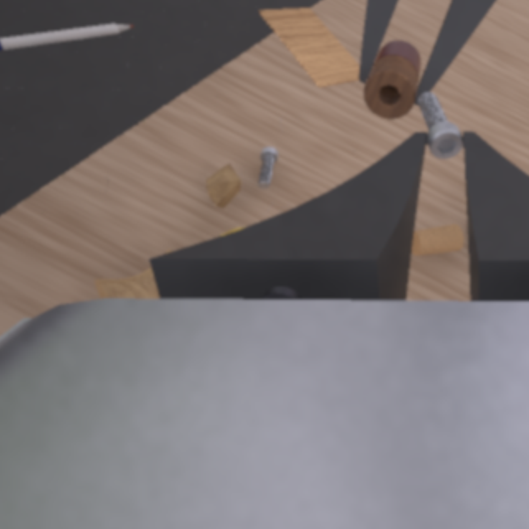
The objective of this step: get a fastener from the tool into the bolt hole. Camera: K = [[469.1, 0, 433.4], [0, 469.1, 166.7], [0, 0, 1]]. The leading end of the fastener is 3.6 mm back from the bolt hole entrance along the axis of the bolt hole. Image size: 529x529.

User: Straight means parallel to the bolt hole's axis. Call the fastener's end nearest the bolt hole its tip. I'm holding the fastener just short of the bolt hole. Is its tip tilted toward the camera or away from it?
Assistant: Toward the camera.

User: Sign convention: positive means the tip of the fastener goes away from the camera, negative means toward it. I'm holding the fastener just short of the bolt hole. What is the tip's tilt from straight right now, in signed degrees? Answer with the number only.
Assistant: -3

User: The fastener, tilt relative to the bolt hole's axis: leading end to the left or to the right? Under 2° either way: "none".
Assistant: left

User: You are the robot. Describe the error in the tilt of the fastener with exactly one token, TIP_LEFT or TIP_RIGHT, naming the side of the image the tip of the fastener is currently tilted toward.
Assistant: TIP_LEFT

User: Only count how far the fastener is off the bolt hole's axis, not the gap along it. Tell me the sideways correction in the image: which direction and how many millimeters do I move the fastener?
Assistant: Left, 15.4 mm

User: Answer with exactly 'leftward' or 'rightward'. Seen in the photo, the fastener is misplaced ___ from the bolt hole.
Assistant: rightward
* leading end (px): (427, 100)
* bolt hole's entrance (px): (389, 96)
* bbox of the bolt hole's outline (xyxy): [378, 85, 399, 106]
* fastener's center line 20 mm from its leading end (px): (439, 127)
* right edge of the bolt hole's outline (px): (399, 98)
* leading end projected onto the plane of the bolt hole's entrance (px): (428, 97)
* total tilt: 16°
